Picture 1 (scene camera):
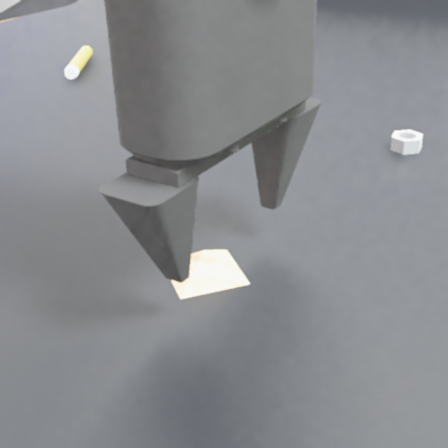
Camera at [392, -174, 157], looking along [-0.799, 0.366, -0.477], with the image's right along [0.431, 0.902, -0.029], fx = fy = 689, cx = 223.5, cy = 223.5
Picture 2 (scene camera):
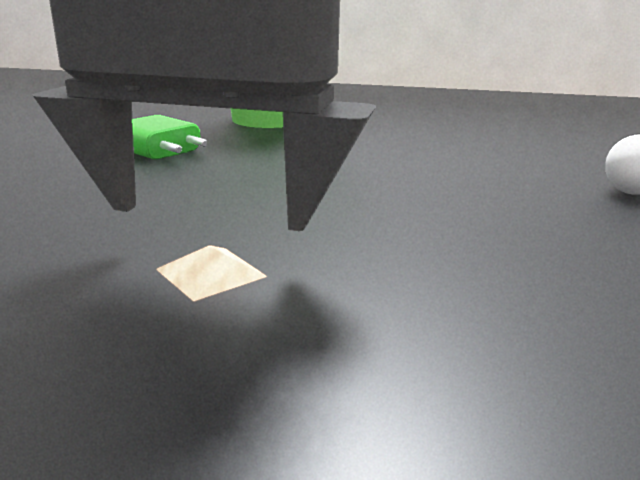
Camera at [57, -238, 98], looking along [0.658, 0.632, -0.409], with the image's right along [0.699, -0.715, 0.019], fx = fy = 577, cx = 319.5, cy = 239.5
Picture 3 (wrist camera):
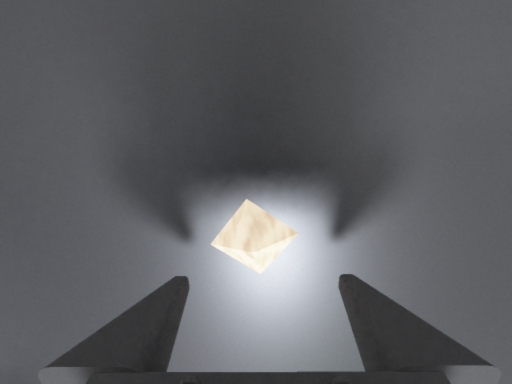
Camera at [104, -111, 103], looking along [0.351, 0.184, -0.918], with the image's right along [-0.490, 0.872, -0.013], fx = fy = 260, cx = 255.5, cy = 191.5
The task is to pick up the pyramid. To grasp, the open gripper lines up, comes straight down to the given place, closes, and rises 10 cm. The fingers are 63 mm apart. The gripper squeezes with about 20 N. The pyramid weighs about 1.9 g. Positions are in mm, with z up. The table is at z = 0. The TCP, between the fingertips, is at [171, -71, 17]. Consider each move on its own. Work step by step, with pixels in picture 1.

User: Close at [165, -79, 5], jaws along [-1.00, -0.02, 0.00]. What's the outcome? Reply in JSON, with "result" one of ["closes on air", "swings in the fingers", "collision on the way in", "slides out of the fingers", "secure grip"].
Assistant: Open fingertips: [175, 231] and [239, 301]
Their height above the table: 5 mm
Way in: clear.
The fingers overlap it by 6 mm from their tips.
They meet a corner or a slope.
That's too steep for friction to hold.
Answer: {"result": "slides out of the fingers"}

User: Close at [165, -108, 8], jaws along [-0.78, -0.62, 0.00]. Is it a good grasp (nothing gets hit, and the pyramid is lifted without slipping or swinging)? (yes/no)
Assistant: Open fingertips: [75, 258] and [209, 291]
Their height above the table: 8 mm
Way in: clear.
Between the pads: nothing. They close 7 mm short of it.
Answer: no

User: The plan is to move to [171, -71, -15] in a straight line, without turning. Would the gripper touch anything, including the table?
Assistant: Path of the gripper's tip: [228, 238] to [230, 304]
Height above the table: 17 mm to -15 mm
After 18 mm, a finger hits the table at [277, 240].
Answer: Yes.

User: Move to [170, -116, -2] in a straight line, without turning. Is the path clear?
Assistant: Path of the gripper's tip: [228, 238] to [127, 307]
Height above the table: 17 mm to -2 mm
After 34 mm, a finger hits the pyramid at [209, 252].
Answer: No
